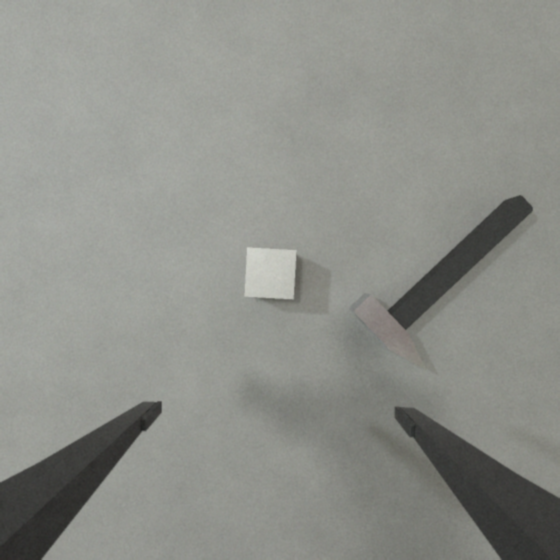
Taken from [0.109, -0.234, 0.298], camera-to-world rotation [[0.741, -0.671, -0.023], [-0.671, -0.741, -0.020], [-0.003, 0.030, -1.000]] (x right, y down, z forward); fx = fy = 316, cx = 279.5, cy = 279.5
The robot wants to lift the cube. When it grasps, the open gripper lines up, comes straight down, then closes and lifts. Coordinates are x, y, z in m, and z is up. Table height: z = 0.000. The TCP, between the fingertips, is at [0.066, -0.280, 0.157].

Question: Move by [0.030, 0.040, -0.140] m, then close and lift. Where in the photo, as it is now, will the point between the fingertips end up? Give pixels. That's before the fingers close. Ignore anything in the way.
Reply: [274, 284]

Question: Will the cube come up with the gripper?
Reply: Yes.

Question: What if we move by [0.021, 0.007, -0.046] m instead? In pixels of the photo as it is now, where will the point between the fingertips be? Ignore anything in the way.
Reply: [296, 343]

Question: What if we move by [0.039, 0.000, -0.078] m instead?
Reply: [320, 323]

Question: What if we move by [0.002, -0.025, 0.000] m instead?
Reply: [319, 446]

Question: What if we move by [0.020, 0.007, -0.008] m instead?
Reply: [299, 363]

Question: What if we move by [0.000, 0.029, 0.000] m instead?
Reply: [235, 362]

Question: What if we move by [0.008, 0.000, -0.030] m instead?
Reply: [289, 375]

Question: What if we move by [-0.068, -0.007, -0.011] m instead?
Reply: [185, 501]

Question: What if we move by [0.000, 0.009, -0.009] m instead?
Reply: [265, 386]
